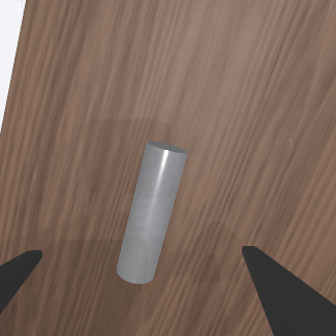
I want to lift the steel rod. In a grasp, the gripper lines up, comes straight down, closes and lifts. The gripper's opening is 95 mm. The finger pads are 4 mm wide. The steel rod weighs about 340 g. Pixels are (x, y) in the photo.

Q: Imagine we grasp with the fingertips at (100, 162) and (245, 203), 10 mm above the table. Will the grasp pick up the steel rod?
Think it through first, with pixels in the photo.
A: Way in: clear.
The fingers overlap it by 16 mm from their tips.
Width at the pads: 25 mm
Once gripped, the pads press on it about 5° from head-on.
Weight: about 340 g
Center of mass: (150, 212), 22 mm horizontally from the middle of where it's gripped
The pads can hold that.
Answer: Yes
